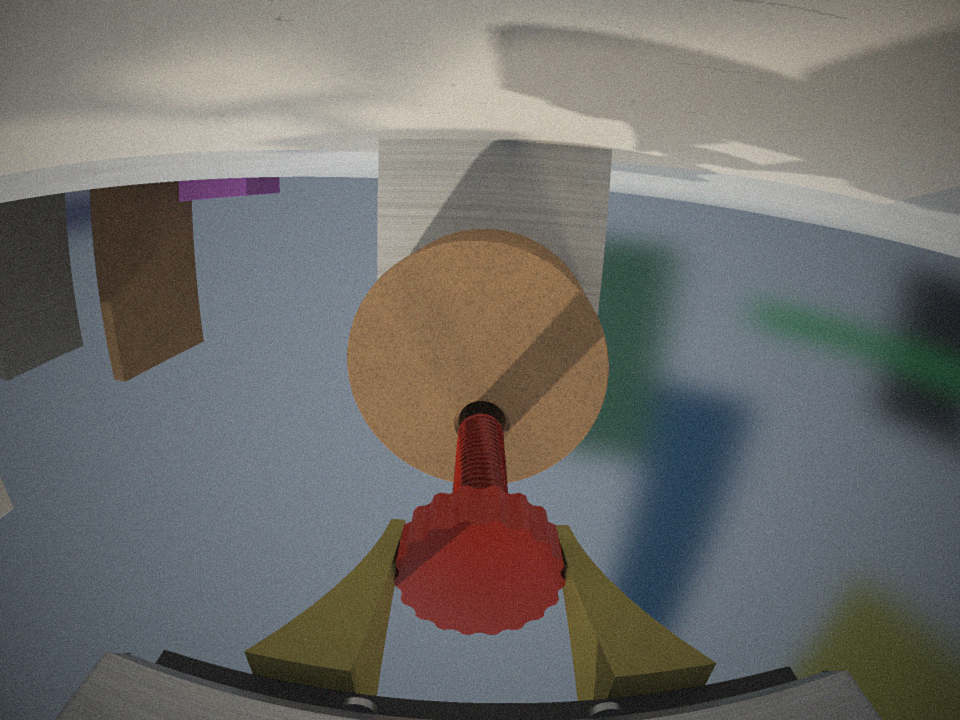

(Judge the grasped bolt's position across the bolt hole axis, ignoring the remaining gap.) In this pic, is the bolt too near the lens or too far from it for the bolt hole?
Too far
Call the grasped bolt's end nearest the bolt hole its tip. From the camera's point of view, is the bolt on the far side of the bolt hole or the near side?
The far side
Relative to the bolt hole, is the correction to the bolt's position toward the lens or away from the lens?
Toward the lens
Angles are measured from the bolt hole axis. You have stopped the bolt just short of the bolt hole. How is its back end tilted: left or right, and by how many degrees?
Right, 5°
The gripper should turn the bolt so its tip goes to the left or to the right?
So the tip goes to the right.
